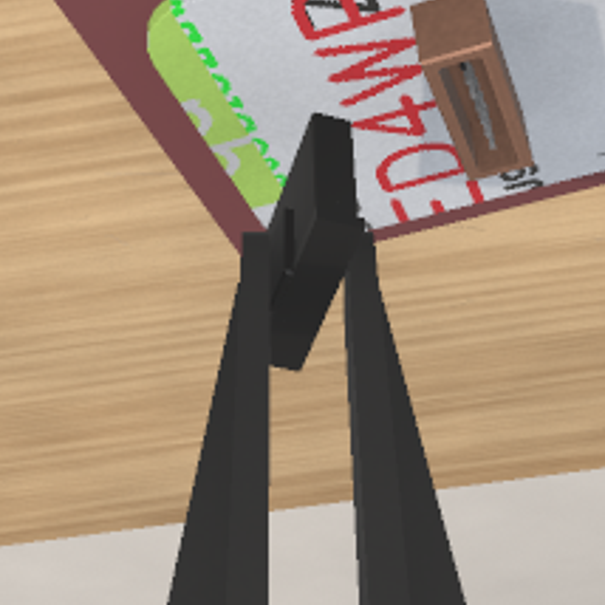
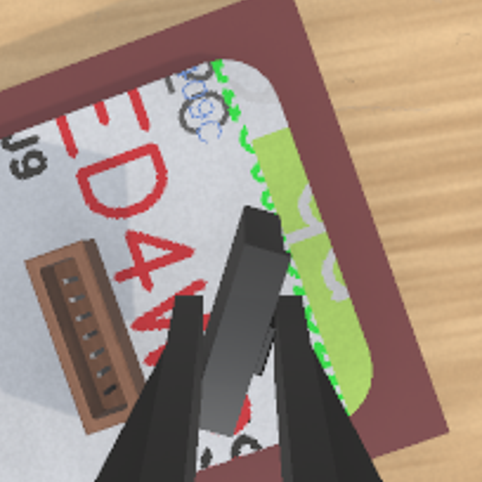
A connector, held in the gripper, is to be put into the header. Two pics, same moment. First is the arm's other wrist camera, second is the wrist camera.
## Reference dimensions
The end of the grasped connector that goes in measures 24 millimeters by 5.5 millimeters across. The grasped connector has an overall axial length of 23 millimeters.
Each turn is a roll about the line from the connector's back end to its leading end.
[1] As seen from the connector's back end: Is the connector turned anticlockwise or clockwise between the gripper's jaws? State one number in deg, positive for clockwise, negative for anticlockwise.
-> +17

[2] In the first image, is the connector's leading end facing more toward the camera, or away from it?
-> Away
